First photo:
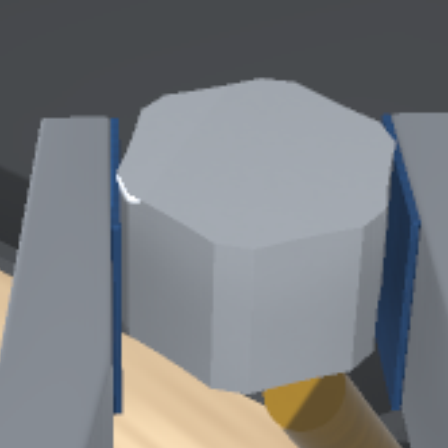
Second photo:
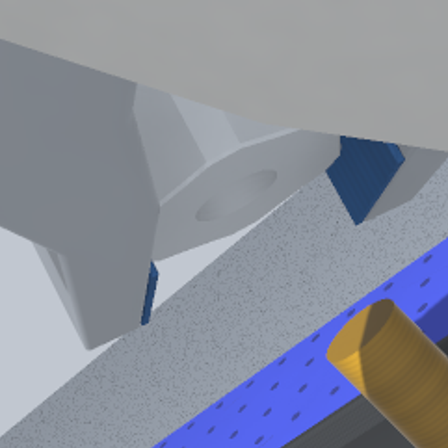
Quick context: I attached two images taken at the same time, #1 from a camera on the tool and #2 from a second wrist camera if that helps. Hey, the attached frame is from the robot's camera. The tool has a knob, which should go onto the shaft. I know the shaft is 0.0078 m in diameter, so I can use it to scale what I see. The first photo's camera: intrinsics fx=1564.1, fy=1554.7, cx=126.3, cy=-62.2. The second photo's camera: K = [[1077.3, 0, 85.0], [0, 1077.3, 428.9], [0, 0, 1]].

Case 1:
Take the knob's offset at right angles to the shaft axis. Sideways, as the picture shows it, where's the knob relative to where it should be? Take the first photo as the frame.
Too far right
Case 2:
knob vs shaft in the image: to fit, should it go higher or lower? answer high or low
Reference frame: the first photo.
low
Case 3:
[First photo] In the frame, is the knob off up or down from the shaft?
up
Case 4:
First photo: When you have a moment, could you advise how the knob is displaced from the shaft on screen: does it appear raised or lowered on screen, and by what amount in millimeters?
Raised, 1 mm
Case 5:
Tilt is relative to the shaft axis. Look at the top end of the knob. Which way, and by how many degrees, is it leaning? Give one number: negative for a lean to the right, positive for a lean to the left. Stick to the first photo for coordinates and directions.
-20.8°
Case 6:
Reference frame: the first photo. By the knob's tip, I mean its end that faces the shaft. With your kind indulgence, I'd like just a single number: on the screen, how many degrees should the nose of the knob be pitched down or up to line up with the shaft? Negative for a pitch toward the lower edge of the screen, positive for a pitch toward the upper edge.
+21.9°
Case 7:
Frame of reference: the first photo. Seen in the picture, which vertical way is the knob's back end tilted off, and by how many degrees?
Up, 21.9°
